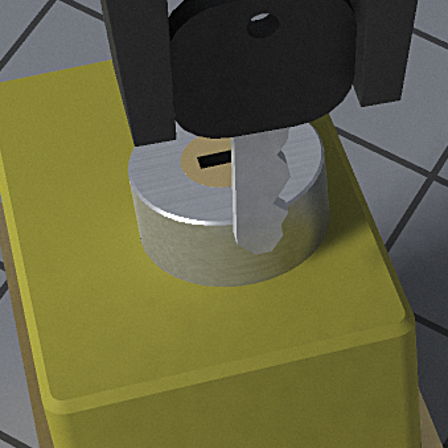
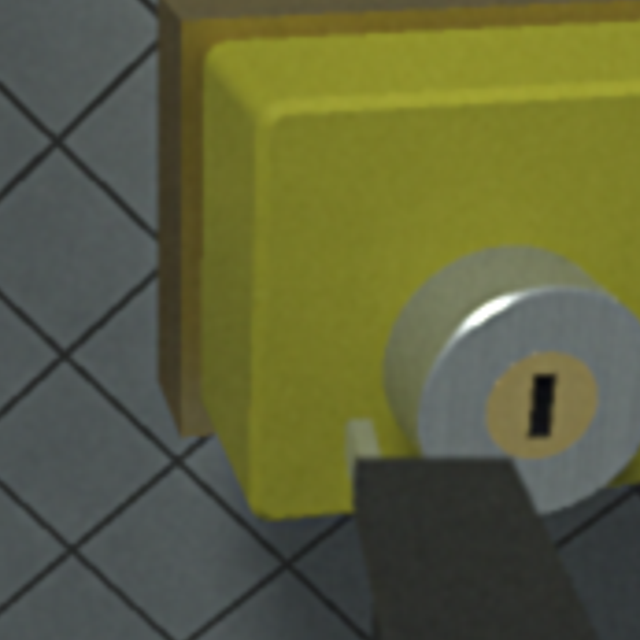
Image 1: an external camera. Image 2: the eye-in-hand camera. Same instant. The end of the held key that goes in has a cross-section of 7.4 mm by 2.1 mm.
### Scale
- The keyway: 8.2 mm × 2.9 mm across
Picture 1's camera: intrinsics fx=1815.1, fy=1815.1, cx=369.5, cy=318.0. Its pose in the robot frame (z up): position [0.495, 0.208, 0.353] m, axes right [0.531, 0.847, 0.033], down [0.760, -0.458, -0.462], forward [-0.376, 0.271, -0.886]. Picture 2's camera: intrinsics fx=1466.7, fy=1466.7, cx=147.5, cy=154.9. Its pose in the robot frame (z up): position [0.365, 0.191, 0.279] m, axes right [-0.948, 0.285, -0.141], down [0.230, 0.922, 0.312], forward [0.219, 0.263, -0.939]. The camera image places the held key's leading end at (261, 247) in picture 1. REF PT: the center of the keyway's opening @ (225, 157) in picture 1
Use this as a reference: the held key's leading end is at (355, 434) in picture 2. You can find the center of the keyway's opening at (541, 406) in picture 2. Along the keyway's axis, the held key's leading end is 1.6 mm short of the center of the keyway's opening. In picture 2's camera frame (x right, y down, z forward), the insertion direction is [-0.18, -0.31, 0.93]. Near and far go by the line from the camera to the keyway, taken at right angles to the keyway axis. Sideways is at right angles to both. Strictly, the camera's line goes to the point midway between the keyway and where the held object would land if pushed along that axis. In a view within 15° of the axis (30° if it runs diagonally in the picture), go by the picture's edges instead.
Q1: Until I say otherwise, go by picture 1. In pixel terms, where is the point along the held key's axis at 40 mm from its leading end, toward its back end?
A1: (260, 40)
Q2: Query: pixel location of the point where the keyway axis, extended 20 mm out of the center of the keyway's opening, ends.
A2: (210, 46)
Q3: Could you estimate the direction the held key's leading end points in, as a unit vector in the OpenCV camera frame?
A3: [-0.04, 0.59, 0.81]
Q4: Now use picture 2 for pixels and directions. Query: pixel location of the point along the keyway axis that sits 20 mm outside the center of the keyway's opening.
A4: (627, 499)
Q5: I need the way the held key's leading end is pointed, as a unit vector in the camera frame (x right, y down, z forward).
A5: [0.00, -0.36, 0.93]
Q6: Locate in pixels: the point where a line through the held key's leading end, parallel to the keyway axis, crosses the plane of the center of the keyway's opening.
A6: (350, 427)
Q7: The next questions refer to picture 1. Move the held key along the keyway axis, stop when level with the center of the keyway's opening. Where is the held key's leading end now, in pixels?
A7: (263, 255)
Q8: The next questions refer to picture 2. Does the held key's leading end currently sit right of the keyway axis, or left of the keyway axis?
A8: left
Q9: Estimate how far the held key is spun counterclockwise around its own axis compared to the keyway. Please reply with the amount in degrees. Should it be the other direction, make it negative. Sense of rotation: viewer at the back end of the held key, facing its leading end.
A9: 0
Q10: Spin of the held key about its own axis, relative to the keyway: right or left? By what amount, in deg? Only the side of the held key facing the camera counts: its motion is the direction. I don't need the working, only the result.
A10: 0°
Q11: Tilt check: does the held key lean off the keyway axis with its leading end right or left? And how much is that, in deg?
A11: right, 10°
